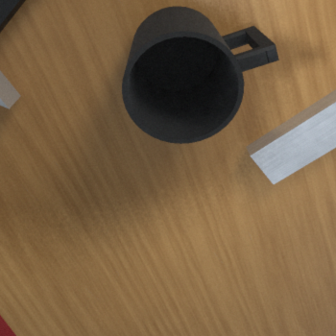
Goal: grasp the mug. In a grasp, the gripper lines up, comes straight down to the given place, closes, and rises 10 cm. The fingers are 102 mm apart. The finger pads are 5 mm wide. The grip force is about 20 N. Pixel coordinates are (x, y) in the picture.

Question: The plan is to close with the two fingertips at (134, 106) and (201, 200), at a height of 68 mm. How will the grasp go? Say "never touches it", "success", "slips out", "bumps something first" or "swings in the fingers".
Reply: bumps something first
